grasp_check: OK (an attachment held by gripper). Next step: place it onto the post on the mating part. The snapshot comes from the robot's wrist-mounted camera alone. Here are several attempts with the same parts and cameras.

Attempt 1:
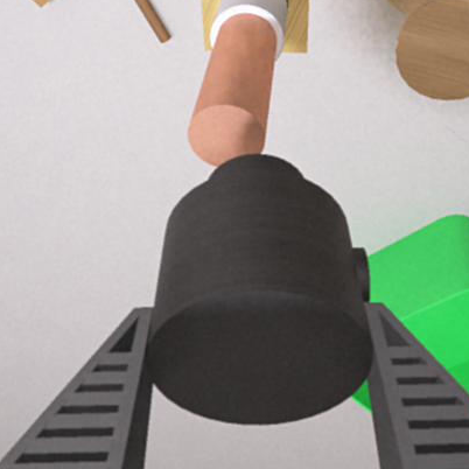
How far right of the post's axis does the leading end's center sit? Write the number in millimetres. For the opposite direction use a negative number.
10.1

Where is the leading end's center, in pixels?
[256, 194]

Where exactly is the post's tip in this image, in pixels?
[226, 138]

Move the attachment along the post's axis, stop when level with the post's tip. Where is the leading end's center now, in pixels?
[262, 144]

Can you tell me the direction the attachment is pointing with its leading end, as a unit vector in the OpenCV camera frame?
[-0.02, -0.58, 0.81]

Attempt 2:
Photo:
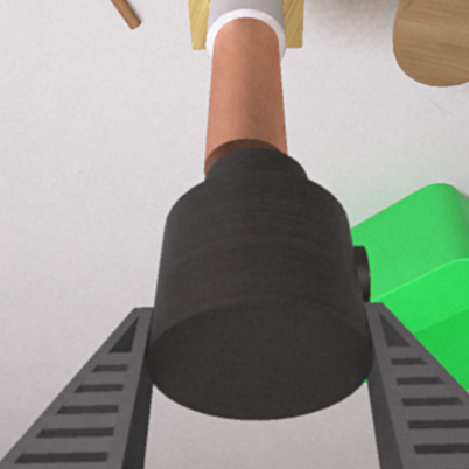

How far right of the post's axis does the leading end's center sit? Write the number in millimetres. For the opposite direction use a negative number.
2.4

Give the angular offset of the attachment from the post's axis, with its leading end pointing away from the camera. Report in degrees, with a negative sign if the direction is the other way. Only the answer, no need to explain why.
0

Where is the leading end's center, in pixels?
[256, 186]

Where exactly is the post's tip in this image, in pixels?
[246, 171]

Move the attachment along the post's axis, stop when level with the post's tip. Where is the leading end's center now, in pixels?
[255, 169]

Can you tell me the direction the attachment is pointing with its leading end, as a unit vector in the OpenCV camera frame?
[-0.02, -0.65, 0.76]

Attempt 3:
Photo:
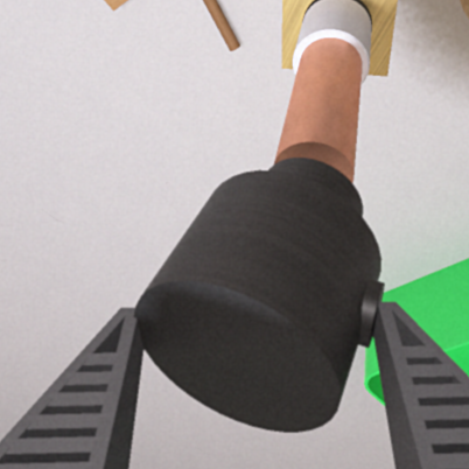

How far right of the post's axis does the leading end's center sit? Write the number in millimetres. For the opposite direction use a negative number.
0.7

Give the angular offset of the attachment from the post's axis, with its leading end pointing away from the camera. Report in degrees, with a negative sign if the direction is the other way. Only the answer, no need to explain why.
-1

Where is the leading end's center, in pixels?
[311, 199]

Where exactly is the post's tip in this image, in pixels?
[313, 174]

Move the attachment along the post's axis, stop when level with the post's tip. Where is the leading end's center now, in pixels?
[317, 165]

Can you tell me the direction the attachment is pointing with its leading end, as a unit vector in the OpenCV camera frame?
[0.38, -0.55, 0.74]

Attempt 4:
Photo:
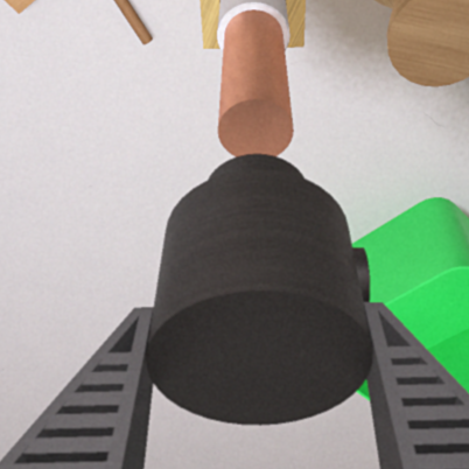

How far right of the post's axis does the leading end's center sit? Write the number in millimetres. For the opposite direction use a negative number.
-0.1

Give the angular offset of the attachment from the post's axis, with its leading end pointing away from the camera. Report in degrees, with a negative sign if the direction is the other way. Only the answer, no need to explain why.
0

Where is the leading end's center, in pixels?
[256, 194]

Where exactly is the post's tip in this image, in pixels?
[255, 131]

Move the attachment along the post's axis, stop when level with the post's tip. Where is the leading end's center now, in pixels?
[255, 132]

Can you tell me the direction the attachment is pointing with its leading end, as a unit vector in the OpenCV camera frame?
[-0.02, -0.58, 0.81]

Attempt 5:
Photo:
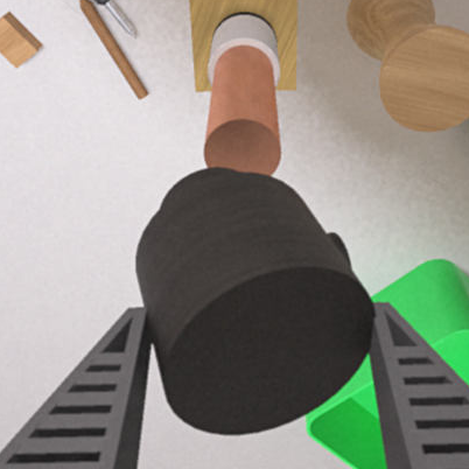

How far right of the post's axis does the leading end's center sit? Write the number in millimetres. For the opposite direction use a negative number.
-7.8

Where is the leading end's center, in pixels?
[209, 211]

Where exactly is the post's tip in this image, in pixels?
[242, 154]

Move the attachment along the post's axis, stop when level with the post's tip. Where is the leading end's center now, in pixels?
[213, 167]

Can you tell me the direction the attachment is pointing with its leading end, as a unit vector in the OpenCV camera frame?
[-0.32, -0.46, 0.83]

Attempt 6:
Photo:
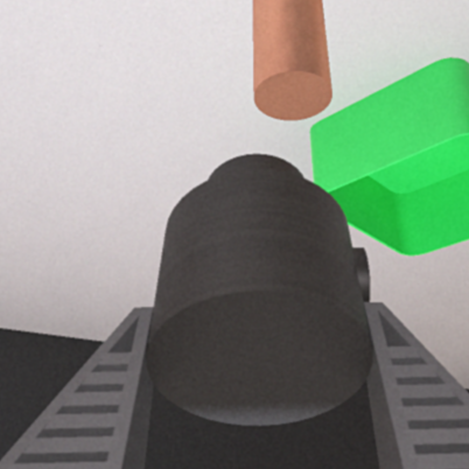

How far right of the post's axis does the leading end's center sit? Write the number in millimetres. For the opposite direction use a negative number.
-10.4

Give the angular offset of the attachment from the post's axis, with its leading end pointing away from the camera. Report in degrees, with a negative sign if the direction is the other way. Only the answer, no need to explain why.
19

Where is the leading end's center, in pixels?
[256, 194]

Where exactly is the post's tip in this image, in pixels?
[293, 97]

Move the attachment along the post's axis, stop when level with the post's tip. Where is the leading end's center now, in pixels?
[255, 101]

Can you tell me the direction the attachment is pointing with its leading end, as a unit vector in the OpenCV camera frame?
[-0.02, -0.58, 0.81]

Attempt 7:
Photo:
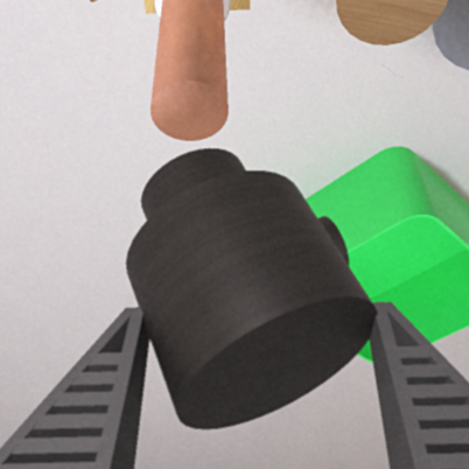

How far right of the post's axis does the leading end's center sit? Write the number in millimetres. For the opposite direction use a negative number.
1.4

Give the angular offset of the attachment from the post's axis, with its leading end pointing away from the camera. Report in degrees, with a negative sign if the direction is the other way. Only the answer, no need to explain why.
-2

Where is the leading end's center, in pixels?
[193, 187]

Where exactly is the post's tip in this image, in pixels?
[189, 112]

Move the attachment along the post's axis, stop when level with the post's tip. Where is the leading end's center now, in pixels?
[195, 106]

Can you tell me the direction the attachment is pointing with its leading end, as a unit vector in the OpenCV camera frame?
[-0.42, -0.65, 0.63]

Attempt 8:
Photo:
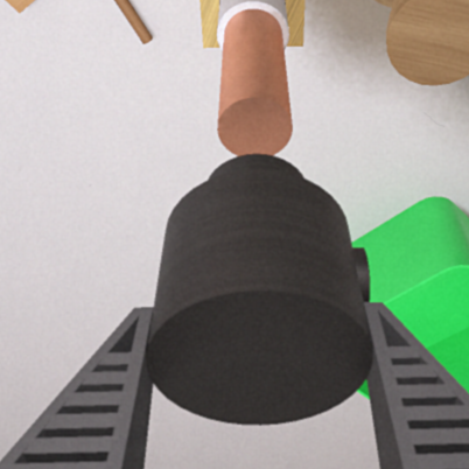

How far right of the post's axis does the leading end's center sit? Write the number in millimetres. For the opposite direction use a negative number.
0.0

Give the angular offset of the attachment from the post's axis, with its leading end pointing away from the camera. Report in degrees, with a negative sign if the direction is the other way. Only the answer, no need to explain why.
0

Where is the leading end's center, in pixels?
[256, 194]

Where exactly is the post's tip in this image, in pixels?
[255, 129]

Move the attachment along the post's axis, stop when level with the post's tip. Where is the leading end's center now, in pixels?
[255, 129]

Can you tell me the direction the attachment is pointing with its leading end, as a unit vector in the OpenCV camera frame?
[-0.02, -0.58, 0.81]
